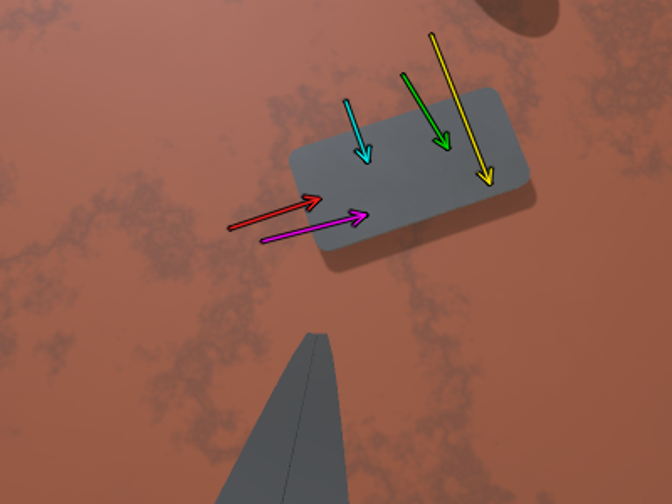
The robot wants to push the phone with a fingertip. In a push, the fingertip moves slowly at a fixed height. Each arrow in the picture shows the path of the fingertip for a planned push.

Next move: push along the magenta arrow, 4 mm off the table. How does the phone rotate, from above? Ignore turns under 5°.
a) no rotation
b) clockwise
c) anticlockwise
c

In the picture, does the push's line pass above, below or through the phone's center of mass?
Below it

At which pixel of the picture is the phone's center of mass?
(408, 168)

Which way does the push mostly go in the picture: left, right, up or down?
right

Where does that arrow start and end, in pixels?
From (262, 241) to (365, 215)
